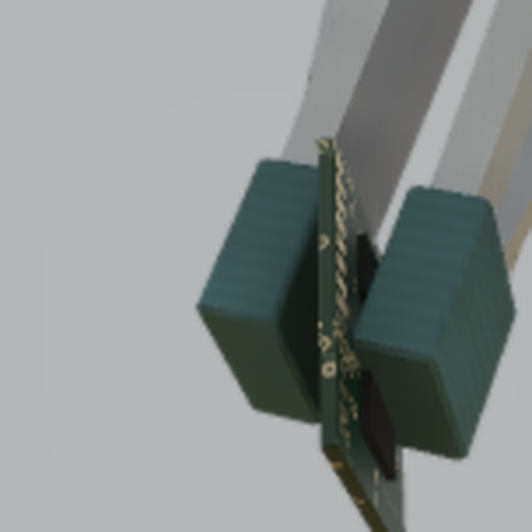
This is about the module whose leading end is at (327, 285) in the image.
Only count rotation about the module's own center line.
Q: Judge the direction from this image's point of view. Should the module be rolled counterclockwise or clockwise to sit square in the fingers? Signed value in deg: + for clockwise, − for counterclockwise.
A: 20
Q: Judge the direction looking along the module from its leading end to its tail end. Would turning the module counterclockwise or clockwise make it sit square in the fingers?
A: Clockwise
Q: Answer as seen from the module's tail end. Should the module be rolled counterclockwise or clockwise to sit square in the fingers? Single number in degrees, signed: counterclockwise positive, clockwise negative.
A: 20
